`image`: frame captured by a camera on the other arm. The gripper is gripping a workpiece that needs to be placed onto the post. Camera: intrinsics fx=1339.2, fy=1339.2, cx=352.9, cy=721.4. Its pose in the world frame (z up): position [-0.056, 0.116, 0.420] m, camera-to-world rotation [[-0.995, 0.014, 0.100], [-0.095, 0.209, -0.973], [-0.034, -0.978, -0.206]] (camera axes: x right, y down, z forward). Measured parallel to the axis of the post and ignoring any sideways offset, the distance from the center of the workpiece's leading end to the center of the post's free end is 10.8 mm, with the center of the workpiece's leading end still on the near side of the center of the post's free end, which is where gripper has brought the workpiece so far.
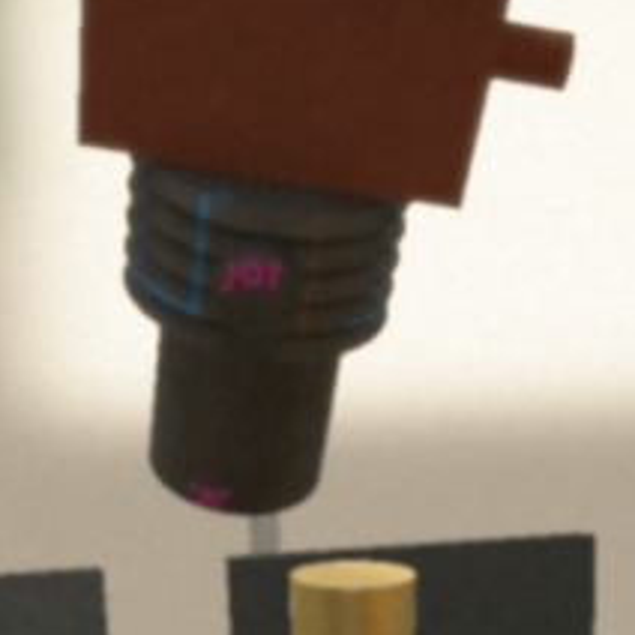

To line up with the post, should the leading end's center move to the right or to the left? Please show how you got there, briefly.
Leading end at x=235, y=465, post at x=352, y=574
Gap along the axis ≈ 10.8 mm
Pushed straight on, it lands at x=238, y=570
Its miss has a component of 114.3 px to the left
Scale that way ≈ 9.78 px/mm
Offset = 114.3 / 9.78 = 11.7 mm
=> Right

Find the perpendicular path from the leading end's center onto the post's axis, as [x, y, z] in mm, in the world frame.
[-11.9, 0.7, -0.6]

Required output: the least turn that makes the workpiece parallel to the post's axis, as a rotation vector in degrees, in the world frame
[26, 13, 0]

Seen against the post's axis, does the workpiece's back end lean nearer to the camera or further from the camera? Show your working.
If it were straight, the workpiece would be seen about 82° from end-on
It's seen about 55° from end-on
Its back end leans 82 - 55 = 27° nearer to the camera, so its leading end points further from the camera
=> Nearer

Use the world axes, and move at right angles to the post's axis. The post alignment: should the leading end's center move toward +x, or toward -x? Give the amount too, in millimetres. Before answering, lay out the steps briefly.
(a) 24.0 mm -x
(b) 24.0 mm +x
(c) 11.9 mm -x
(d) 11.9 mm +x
Move to the right ≈ 11.7 mm, along [-0.99, -0.14, -0.03]
Move further from the camera ≈ -2.4 mm, along [0.13, -0.98, 0.11]
x: 11.7 × -0.99 + -2.4 × 0.13 = -11.9 mm
=> c

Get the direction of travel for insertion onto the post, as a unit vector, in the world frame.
[0.04, -0.11, -0.99]

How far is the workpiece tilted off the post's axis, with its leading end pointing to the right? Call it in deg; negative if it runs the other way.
-9
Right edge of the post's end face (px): x=414, y=573
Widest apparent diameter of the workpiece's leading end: 173 px
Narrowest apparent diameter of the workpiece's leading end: 100 px
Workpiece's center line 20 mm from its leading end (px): x=258, y=281
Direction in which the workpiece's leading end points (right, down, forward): [-0.17, 0.69, 0.70]
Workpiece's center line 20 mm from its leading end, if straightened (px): x=228, y=254
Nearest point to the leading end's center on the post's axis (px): x=352, y=467
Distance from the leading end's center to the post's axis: 11.9 mm
